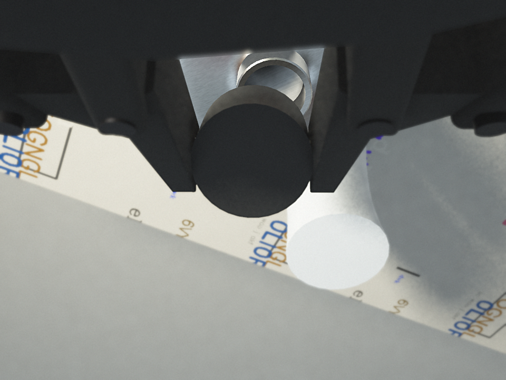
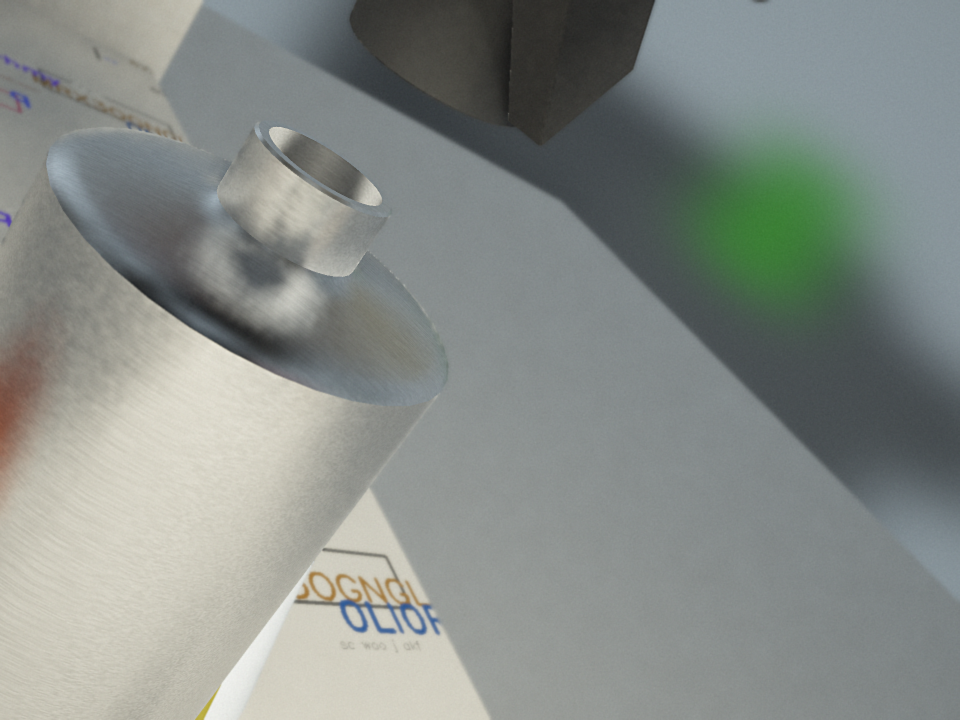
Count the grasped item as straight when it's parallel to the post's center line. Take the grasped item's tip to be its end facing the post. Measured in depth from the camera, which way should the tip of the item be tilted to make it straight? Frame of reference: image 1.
Toward the camera
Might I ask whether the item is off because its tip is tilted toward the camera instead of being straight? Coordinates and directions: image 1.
No
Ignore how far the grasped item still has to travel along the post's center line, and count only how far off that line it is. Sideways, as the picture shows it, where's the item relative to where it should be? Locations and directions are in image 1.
Too far left
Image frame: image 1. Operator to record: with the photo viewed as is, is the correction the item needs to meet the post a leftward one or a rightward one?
Rightward
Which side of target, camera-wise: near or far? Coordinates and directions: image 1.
Far.
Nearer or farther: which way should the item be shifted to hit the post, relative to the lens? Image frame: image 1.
Nearer
